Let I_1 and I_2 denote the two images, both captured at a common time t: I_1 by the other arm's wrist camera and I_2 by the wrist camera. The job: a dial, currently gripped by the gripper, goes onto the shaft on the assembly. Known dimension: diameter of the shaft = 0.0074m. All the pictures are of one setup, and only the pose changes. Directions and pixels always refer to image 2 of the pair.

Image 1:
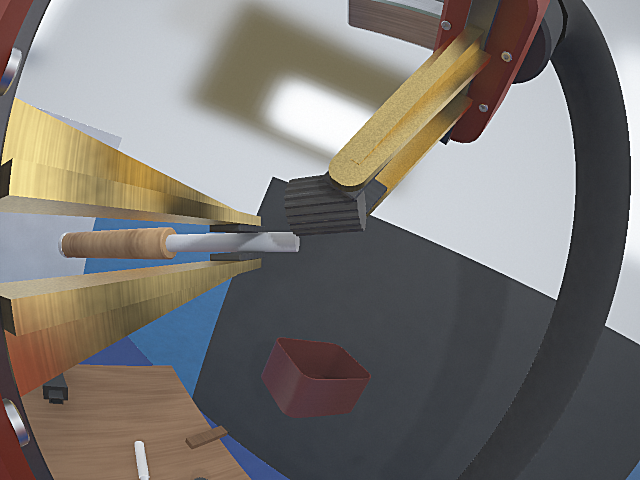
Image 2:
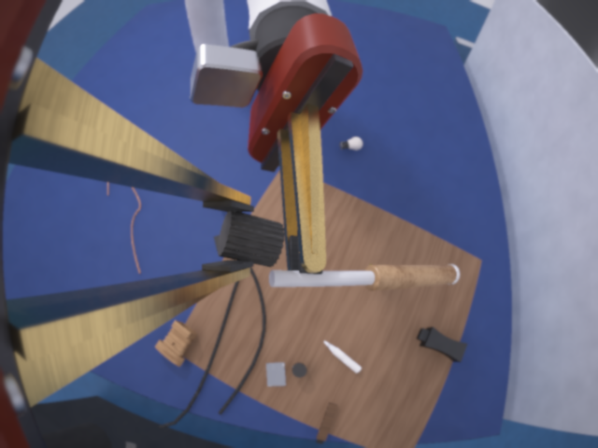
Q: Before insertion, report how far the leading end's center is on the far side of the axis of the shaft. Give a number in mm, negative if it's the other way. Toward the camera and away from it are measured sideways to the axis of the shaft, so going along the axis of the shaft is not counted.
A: -7.5

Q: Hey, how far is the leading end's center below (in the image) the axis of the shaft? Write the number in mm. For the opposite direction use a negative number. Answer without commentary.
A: -14.5
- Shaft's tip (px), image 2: [271, 278]
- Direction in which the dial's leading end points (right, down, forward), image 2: [0.87, 0.24, 0.42]

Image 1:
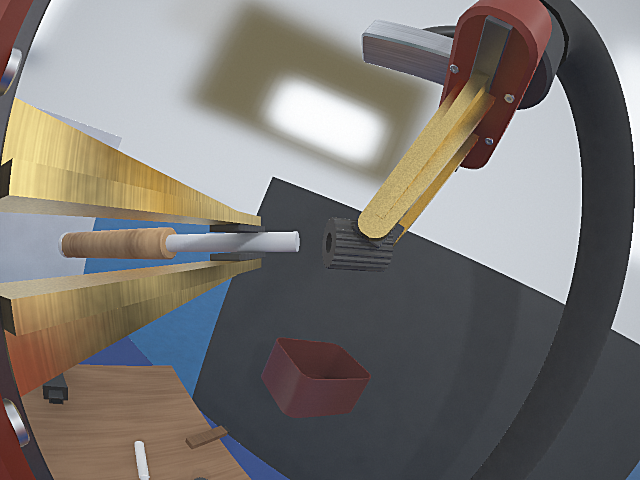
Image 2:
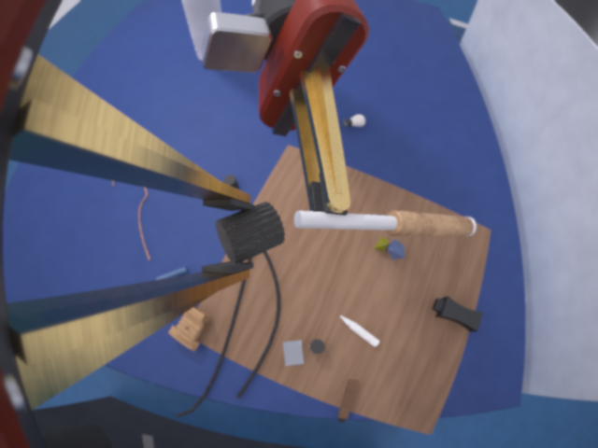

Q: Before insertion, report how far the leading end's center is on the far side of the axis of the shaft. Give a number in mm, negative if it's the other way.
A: -0.2

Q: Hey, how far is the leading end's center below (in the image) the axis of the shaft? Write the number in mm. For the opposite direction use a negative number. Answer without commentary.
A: 1.9
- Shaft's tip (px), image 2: [297, 219]
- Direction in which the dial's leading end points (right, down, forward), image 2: [0.82, -0.37, 0.44]

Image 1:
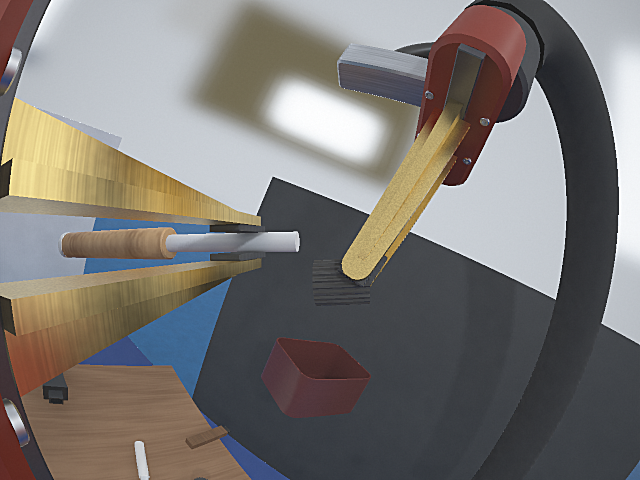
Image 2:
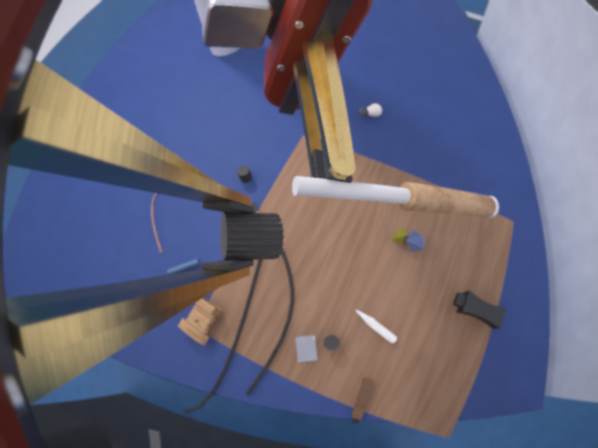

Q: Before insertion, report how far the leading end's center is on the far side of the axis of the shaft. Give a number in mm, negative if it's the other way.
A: 9.3

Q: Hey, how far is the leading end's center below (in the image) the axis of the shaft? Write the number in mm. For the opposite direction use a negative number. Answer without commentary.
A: 20.5
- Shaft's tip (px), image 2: [295, 185]
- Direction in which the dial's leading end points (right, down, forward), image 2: [0.92, 0.01, 0.40]

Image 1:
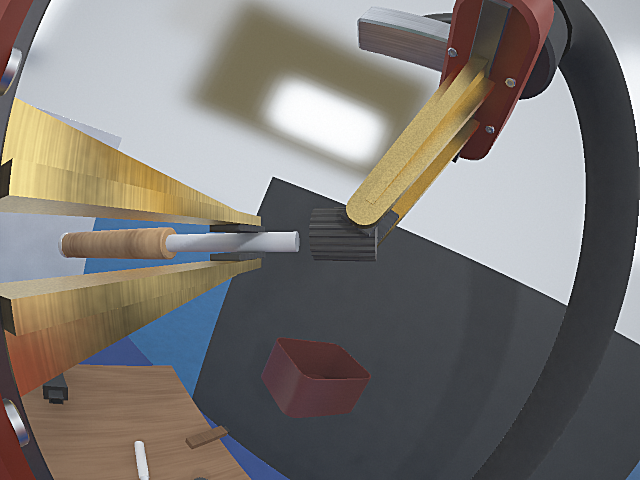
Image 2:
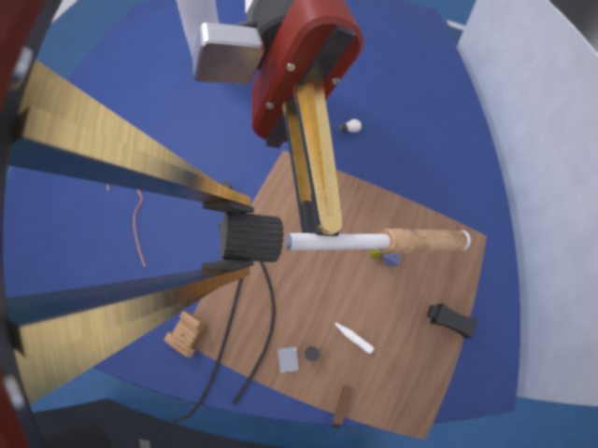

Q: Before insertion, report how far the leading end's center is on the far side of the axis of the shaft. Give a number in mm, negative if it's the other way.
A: -2.5

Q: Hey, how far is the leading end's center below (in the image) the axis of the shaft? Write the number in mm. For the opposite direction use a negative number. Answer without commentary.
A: -1.0
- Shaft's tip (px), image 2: [288, 241]
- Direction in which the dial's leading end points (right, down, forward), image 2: [0.92, 0.09, 0.39]

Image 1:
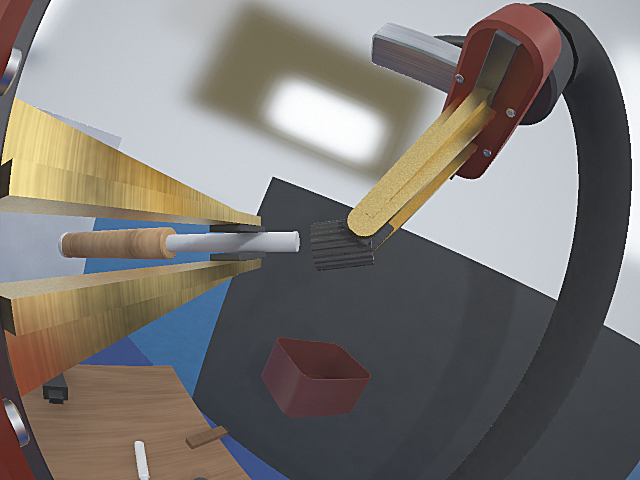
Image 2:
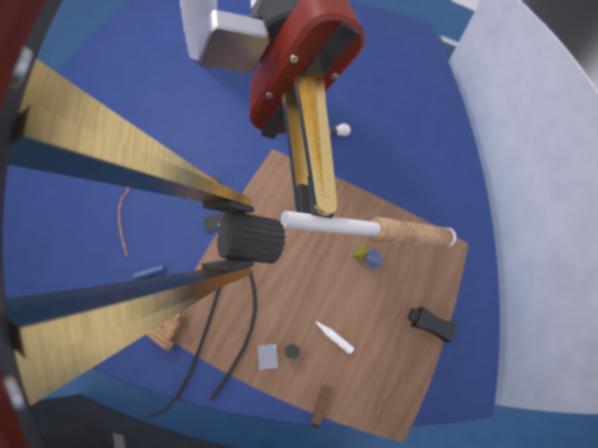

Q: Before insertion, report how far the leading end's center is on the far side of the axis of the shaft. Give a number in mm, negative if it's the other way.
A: -1.8

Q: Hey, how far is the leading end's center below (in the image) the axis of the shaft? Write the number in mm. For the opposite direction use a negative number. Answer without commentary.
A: 10.0
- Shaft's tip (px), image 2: [284, 219]
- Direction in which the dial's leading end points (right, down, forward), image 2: [0.81, 0.15, 0.57]
